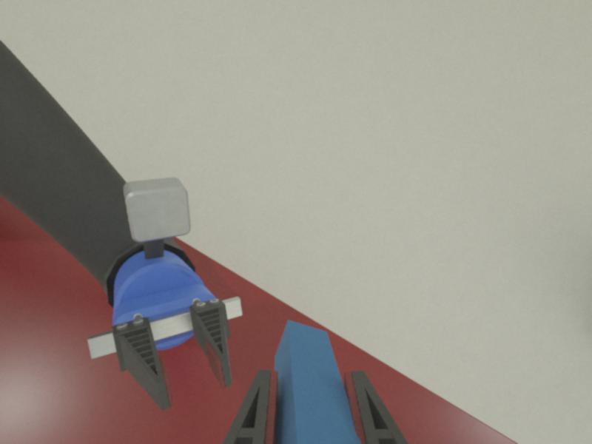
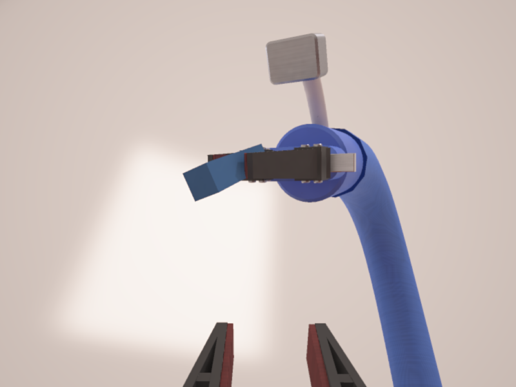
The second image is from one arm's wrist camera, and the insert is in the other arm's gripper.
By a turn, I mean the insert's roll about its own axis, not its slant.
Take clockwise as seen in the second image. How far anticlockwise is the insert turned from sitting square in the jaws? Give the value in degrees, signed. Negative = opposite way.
+18
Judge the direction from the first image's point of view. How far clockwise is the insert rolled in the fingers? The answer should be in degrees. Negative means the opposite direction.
+18
